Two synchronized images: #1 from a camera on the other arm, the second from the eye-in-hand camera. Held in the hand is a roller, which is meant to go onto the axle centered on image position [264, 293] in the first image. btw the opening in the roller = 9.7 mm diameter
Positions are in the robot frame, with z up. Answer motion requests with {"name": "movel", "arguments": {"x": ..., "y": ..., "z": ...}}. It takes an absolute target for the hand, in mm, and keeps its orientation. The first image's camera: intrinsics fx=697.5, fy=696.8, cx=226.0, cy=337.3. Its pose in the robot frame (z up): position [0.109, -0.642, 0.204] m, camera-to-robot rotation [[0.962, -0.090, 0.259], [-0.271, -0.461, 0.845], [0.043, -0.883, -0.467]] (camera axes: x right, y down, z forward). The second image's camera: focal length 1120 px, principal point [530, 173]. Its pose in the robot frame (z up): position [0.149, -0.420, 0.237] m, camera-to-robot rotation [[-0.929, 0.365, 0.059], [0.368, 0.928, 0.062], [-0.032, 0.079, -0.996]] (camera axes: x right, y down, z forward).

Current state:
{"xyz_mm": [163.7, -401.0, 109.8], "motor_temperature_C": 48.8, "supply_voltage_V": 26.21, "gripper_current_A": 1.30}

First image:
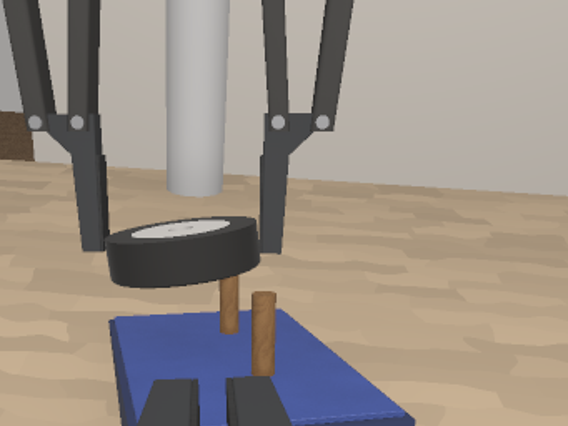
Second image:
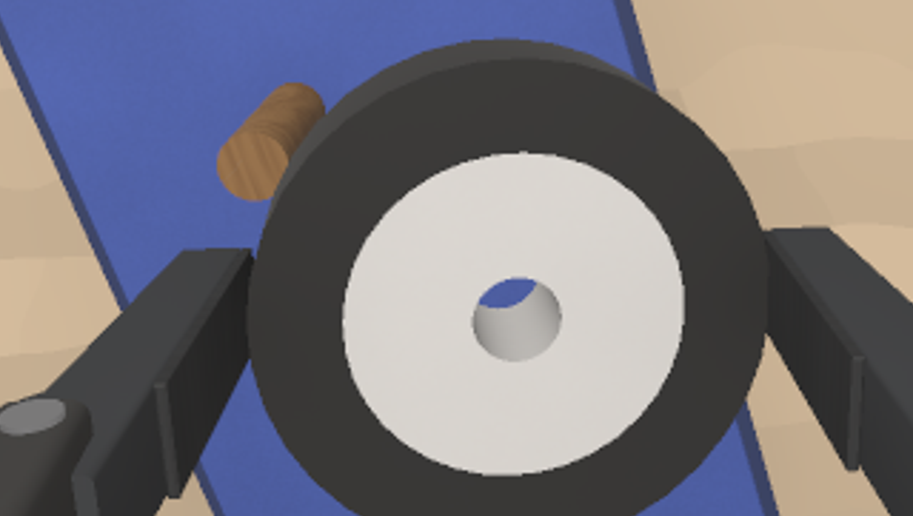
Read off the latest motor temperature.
48.8 C
